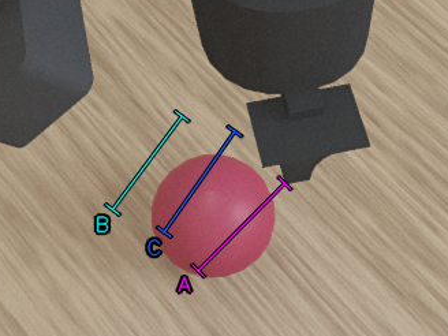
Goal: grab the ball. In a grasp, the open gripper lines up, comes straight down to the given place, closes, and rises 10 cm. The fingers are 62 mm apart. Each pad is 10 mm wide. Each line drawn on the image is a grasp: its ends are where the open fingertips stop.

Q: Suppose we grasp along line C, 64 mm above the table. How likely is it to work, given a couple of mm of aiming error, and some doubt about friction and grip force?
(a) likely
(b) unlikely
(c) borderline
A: b
